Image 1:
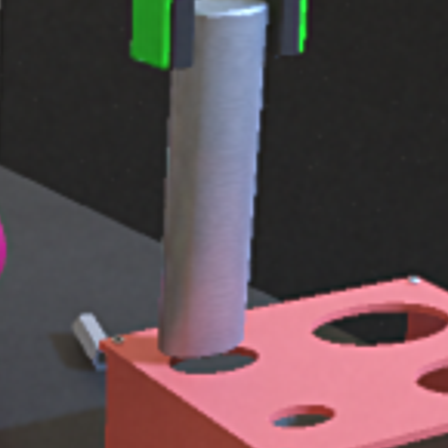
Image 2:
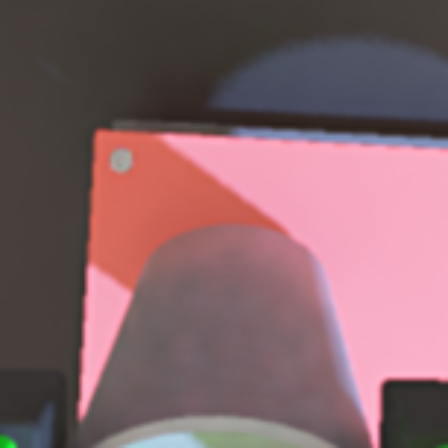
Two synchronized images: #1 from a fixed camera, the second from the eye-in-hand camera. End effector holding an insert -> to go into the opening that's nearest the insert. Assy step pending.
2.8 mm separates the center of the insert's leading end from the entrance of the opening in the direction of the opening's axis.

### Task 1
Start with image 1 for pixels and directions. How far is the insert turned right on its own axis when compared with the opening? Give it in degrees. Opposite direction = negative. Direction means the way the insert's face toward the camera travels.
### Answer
2
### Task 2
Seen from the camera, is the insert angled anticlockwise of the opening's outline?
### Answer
Yes
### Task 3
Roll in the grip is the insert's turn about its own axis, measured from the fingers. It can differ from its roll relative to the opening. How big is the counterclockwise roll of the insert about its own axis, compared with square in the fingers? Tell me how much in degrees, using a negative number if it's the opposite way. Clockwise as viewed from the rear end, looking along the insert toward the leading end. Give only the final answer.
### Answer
0
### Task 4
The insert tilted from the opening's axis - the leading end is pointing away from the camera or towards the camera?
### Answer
away
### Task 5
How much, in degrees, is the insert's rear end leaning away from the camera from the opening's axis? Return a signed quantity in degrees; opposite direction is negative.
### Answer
-3
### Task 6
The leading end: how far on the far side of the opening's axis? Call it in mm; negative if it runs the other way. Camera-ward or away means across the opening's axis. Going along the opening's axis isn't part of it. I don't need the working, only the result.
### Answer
8
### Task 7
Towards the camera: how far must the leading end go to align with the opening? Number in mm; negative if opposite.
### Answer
8
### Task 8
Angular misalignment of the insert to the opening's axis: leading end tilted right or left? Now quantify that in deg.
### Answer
1° left
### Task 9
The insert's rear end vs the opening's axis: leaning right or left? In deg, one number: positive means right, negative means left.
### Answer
1
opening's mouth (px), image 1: [214, 359]
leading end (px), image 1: [200, 344]
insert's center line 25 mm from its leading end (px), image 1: [204, 285]
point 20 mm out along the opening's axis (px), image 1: [216, 310]
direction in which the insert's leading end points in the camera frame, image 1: [-0.05, 0.93, 0.36]
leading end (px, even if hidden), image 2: [233, 281]
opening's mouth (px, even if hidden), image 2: [232, 326]
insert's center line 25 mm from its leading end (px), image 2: [232, 308]
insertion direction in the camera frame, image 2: [0.04, 0.03, 1.00]
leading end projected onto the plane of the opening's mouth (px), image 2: [233, 279]
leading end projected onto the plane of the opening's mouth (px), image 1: [200, 351]
